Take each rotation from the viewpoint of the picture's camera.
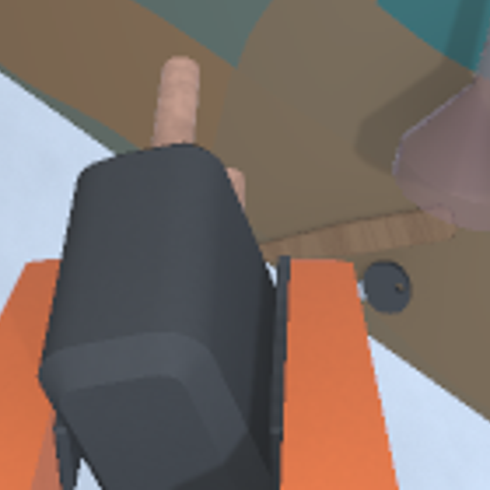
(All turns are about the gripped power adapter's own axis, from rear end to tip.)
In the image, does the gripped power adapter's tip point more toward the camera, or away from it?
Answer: away
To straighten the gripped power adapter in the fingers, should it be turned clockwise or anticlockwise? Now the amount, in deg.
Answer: clockwise, 14°
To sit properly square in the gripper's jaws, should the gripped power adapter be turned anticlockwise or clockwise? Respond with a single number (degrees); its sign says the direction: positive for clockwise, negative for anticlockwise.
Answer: 14
